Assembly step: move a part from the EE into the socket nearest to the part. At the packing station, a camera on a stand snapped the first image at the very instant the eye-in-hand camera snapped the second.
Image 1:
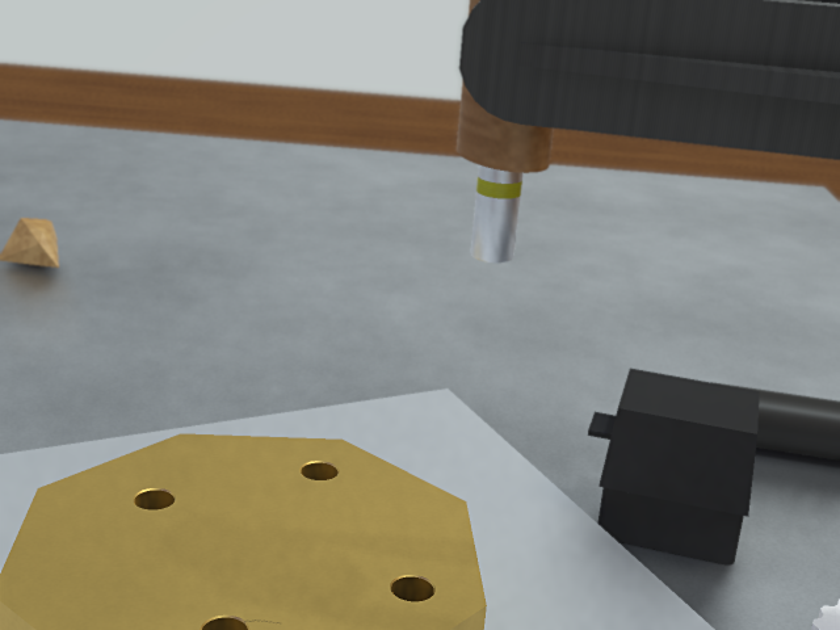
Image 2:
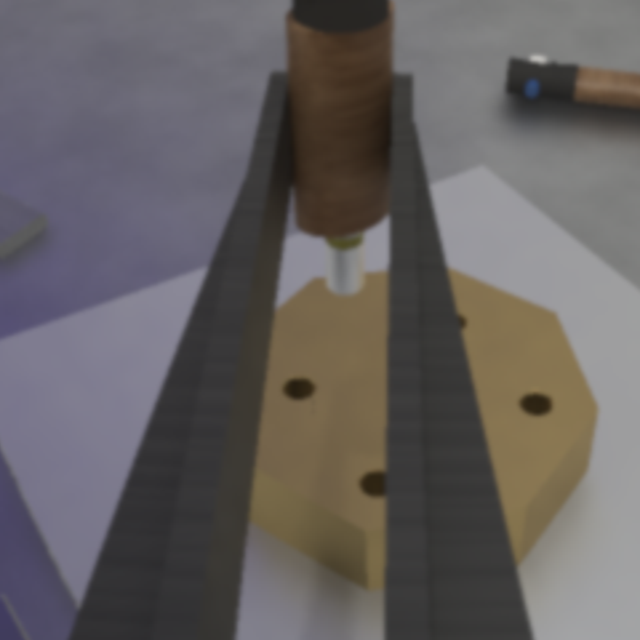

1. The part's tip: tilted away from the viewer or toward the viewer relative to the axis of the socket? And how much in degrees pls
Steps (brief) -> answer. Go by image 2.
Tip at (345, 283)
50 mm back along its center line: (340, 24)
If it were straight, that would be at (340, 24)
The difference has a component of 0.0 px away from the viewer
At about 3.1 px/mm, that's 0.0 / 3.1 = 0.0 mm
Its tail end leans asin(0.0 / 50) = 0° that way
Answer: 0 degrees
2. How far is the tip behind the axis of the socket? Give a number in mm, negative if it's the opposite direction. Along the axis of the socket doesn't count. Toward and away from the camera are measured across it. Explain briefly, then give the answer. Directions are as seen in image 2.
Image 2: tip at (345, 283), socket at (377, 483)
Image 1: tip at (492, 255), socket at (412, 587)
Let g be the gap along the axis, d the offset away from image 2's camera, and s the offset to the right in image 2
s ≈ -5.2 mm
In image 2 it looks 34.5 mm out along the axis: 0.63 g + 0.78 d + 0.01 s = 34.5
In image 1 it looks 7.6 mm across the axis (right is positive): -1.0 d + 0.03 s = 7.6
Solving: g = 64.4 mm, d = -7.8 mm
Answer: -7.8
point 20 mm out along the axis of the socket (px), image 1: (421, 488)
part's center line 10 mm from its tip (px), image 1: (498, 192)
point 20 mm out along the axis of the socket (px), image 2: (376, 422)
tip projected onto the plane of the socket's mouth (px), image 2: (353, 511)
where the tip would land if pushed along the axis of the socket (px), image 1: (455, 610)
